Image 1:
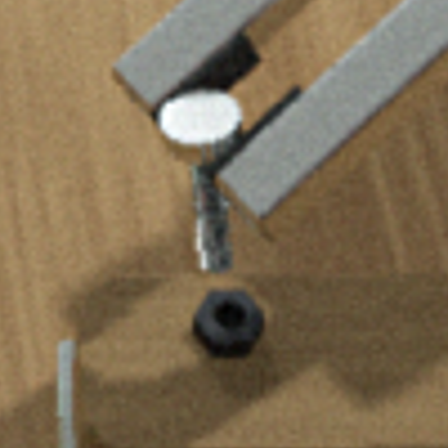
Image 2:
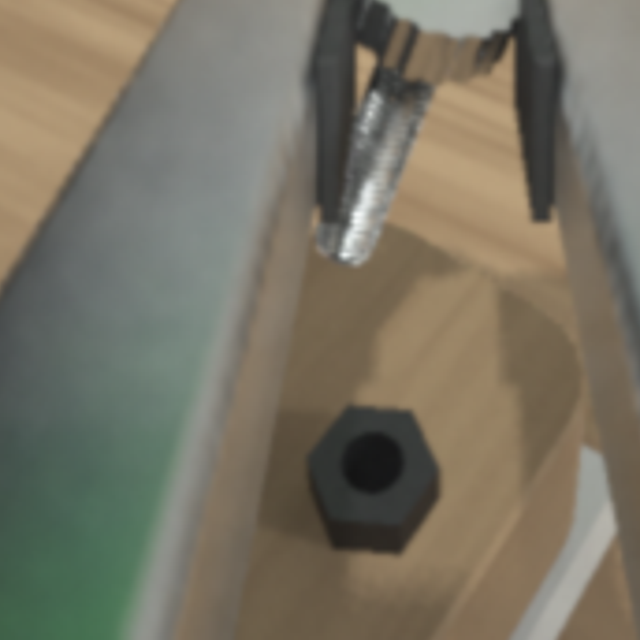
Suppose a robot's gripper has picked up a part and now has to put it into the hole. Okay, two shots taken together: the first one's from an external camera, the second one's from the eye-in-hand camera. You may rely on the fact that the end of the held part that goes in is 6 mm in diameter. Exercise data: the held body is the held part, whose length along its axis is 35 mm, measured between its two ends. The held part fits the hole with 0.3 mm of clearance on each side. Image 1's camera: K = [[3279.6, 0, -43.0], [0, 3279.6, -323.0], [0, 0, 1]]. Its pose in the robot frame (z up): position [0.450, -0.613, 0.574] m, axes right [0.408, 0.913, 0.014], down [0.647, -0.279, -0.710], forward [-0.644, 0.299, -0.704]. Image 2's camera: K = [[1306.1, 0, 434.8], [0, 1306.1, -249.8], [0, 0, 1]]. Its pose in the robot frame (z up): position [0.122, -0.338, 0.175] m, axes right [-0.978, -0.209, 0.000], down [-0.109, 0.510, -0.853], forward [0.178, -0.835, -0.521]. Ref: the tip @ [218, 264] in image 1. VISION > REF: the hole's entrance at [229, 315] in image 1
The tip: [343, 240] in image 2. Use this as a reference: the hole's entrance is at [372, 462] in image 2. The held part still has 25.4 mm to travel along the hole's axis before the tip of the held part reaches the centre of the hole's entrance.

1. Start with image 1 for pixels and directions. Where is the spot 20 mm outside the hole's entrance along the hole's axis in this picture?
[236, 254]
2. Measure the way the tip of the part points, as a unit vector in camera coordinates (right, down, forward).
[0.13, 0.84, 0.52]
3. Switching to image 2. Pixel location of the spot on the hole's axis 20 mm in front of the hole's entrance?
[367, 341]
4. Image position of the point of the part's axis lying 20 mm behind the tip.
[396, 99]
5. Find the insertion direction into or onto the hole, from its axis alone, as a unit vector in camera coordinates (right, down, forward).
[0.00, 0.85, 0.52]
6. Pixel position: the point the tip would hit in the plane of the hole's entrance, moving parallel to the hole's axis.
[351, 397]
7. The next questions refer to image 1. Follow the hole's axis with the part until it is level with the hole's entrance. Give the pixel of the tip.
[209, 342]
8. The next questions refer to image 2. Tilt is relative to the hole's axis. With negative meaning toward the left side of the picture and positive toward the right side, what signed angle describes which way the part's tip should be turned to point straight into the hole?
+15.5°
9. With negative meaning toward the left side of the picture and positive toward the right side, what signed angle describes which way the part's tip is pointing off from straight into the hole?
-15.5°
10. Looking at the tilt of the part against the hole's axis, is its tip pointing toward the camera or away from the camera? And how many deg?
2.4° away
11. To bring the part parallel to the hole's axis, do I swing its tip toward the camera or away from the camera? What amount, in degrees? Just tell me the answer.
2.4° toward
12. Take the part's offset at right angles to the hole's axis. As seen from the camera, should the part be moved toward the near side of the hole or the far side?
near
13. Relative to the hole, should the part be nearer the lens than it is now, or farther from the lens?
Nearer
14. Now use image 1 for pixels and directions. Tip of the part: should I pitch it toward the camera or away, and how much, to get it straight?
Away, 11.8°
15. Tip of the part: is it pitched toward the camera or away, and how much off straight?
Toward, 11.8°
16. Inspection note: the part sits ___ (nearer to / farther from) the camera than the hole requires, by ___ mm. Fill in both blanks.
Nearer to, 6.7 mm
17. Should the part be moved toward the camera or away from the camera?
away from the camera
